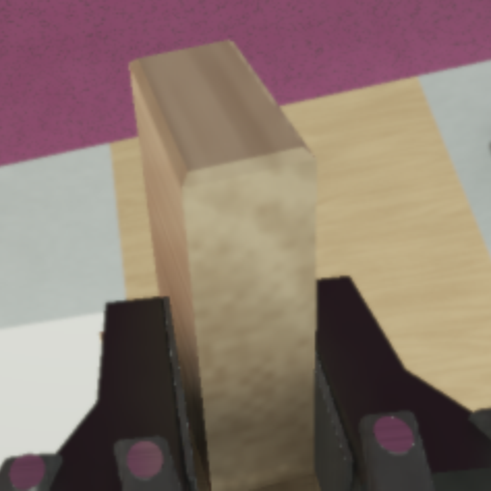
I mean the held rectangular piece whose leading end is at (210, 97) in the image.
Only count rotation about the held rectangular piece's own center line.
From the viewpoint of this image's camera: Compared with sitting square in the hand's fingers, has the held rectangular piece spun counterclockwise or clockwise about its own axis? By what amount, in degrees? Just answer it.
8° counterclockwise

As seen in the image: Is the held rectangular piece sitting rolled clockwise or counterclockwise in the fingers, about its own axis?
counterclockwise

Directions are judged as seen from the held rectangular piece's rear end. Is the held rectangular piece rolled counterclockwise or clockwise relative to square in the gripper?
clockwise

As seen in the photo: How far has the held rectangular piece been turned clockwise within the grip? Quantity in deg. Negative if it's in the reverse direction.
-8
